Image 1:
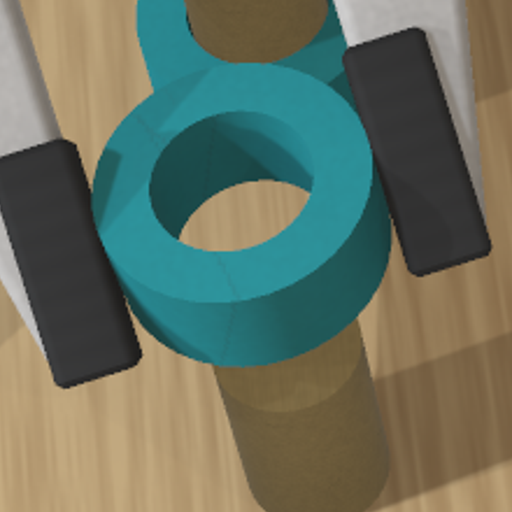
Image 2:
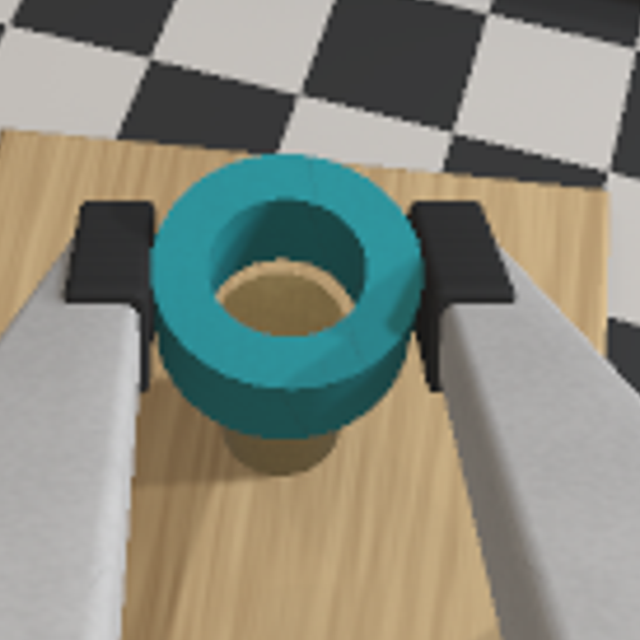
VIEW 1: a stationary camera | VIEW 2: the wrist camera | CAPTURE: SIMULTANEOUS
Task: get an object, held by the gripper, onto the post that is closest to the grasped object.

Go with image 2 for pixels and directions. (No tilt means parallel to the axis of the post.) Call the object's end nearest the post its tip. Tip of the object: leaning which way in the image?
Left
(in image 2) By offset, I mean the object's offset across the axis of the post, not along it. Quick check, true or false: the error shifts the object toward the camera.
True
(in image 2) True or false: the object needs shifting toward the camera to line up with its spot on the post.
False
